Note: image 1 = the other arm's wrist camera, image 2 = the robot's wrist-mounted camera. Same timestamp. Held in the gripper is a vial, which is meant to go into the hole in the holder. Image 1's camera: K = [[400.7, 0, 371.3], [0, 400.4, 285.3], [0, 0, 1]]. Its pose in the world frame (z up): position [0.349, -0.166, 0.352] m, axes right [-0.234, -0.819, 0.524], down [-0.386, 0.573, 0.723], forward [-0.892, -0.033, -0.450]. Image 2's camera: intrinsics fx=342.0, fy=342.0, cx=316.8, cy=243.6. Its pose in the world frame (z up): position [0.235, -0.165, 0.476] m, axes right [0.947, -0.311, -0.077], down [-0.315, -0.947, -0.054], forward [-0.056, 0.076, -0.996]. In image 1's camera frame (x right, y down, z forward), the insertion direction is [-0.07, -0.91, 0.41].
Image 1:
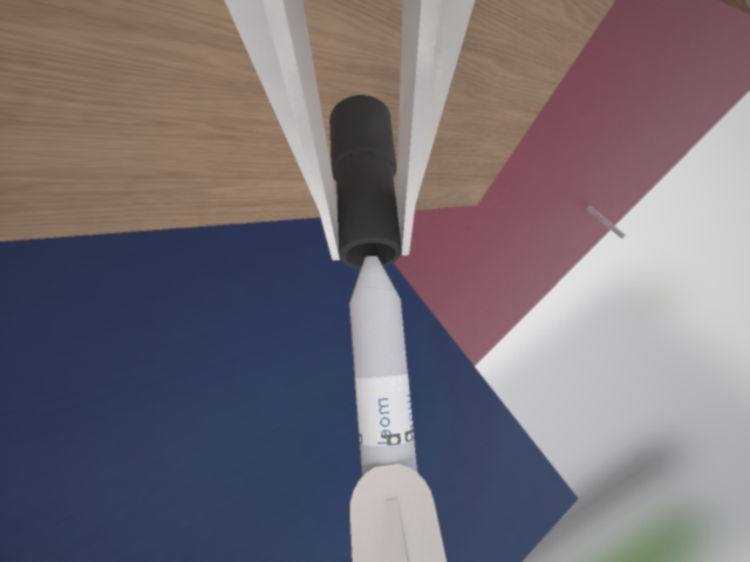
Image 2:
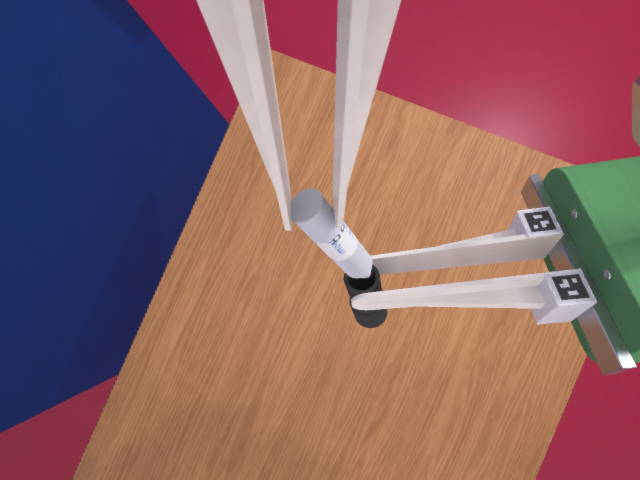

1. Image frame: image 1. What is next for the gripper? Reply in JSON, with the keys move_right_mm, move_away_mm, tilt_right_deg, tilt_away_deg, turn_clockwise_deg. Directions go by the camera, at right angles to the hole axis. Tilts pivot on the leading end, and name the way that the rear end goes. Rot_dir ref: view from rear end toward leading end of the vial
{"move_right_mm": -0.1, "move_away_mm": 3.3, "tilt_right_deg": 0, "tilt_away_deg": -14, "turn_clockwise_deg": 0}
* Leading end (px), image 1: (371, 257)
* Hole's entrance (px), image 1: (370, 255)
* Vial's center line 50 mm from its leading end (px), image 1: (386, 431)
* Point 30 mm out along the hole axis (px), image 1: (378, 349)
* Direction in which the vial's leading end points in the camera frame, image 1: [-0.08, -0.98, 0.18]
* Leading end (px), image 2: (367, 274)
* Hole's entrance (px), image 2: (361, 277)
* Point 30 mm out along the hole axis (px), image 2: (354, 250)
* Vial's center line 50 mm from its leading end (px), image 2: (327, 229)
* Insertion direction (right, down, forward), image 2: [0.22, 0.50, 0.84]
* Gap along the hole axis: 2.6 mm
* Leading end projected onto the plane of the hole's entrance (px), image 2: (367, 276)
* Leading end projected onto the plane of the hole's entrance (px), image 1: (370, 250)
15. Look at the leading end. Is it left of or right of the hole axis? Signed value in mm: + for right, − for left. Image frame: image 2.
3.2
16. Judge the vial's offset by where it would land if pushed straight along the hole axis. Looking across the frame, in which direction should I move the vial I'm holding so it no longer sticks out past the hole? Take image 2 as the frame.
To the left.
